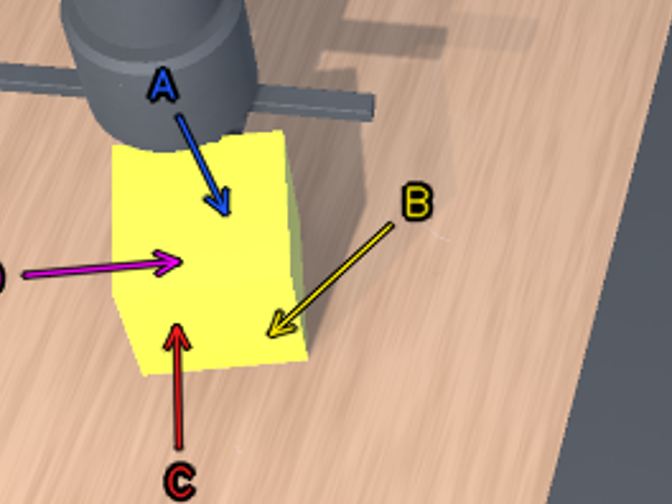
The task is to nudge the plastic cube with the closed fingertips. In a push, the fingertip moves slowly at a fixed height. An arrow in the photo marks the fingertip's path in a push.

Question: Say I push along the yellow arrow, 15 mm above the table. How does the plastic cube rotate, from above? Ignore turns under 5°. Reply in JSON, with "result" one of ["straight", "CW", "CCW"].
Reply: {"result": "CW"}
